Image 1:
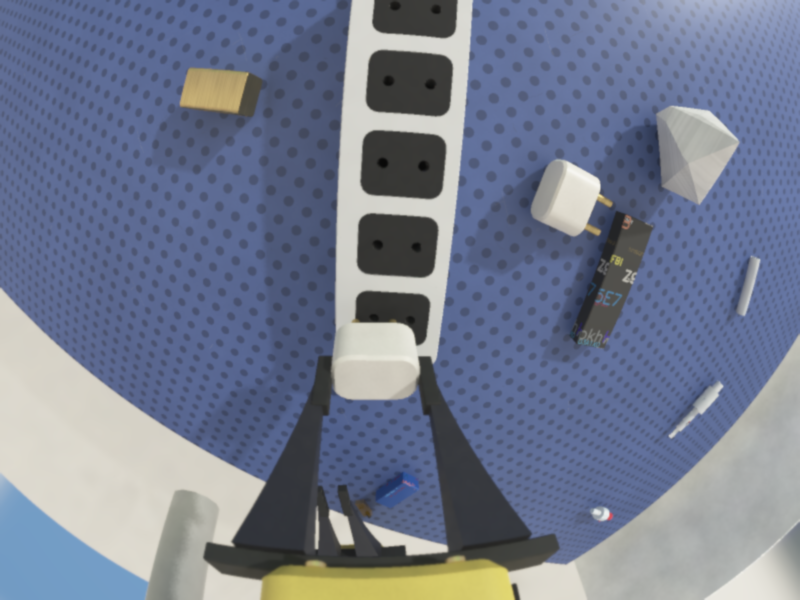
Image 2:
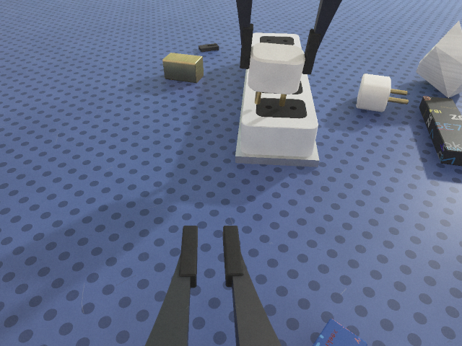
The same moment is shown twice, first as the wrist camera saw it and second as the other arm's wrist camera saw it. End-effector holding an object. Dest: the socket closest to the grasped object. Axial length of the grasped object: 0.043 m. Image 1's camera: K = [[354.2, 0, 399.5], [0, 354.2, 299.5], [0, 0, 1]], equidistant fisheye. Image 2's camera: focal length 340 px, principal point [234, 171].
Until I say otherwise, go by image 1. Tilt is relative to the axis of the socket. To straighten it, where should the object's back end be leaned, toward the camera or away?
It should be leaned toward the camera.

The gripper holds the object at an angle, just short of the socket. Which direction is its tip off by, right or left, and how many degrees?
Left, 4 degrees

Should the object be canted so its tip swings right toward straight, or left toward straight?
Right

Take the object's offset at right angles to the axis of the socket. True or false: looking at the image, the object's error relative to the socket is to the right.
False

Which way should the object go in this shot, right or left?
It should go right.

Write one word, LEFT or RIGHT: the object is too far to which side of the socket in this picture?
LEFT
